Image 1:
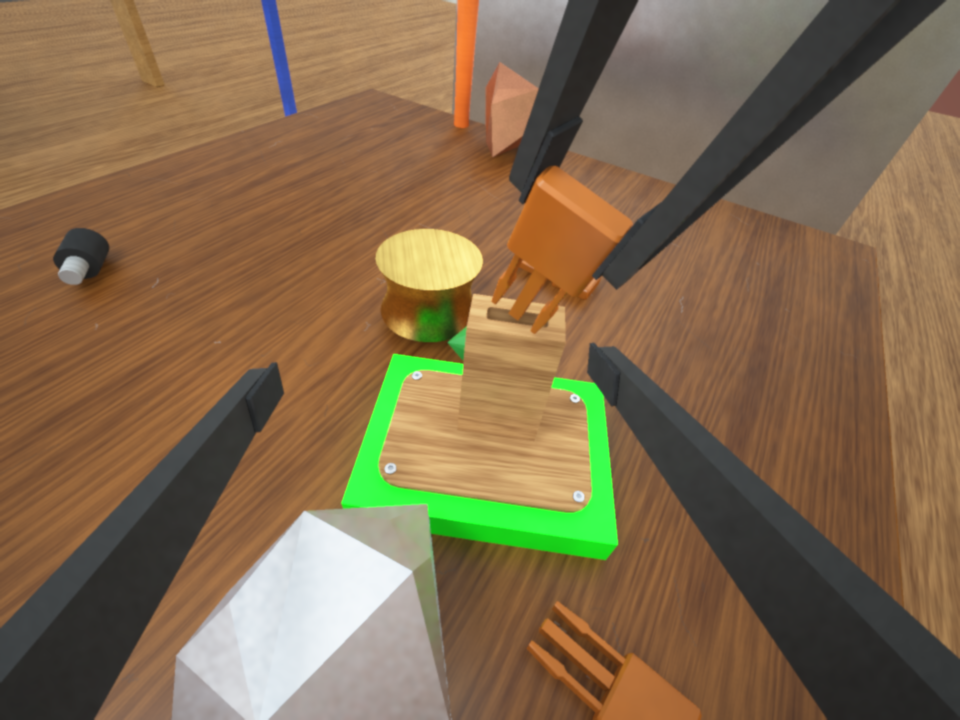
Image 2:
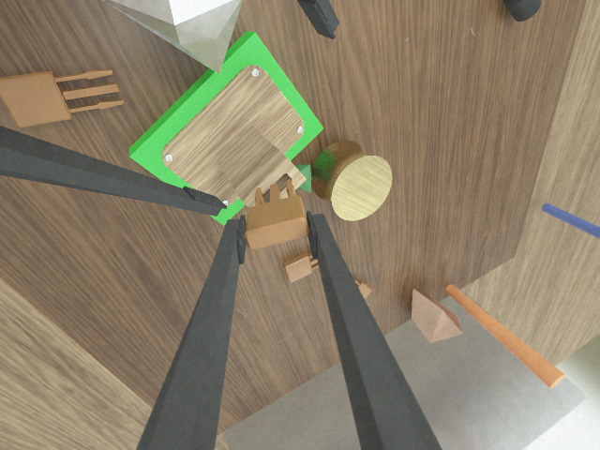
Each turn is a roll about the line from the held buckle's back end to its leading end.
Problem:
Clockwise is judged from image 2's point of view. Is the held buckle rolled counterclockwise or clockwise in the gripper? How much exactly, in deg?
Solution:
counterclockwise, 12 degrees
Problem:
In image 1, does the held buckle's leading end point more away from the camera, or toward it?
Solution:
away
